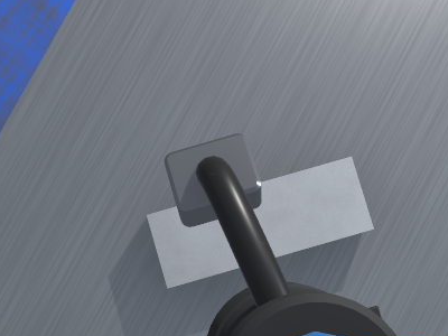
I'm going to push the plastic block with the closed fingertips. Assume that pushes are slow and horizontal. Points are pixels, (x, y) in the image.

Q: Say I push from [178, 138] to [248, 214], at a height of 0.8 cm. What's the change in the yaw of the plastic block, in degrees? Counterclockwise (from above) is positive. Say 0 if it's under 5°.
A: 0
